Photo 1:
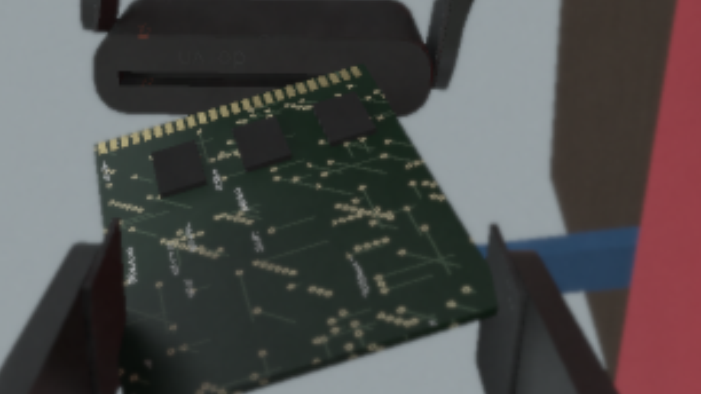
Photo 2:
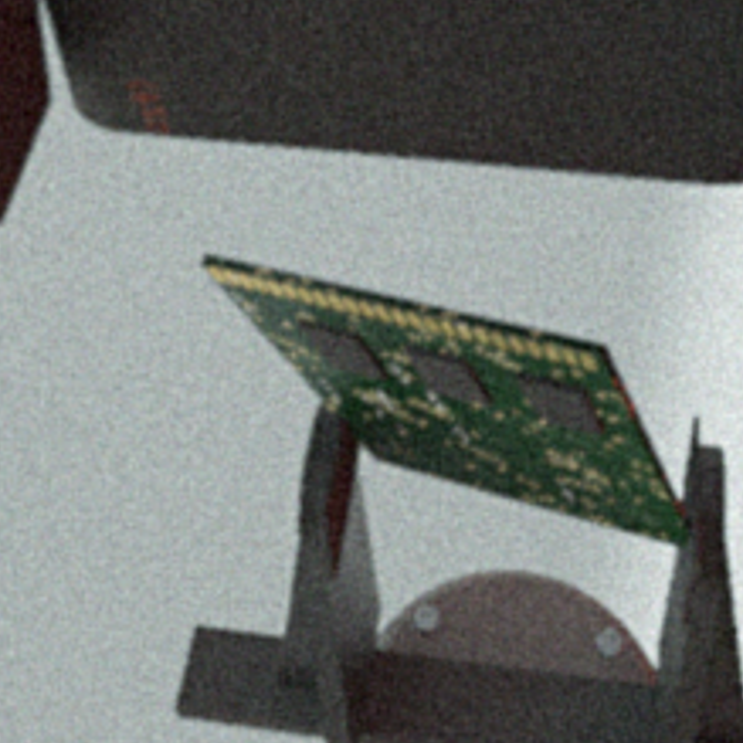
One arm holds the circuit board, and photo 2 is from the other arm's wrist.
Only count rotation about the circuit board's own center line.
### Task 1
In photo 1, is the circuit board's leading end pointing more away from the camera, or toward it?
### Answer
Away

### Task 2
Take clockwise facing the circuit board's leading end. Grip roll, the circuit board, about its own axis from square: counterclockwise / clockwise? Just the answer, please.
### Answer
Clockwise

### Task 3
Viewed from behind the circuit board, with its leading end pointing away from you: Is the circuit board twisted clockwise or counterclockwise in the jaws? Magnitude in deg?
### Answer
Counterclockwise, 13 deg
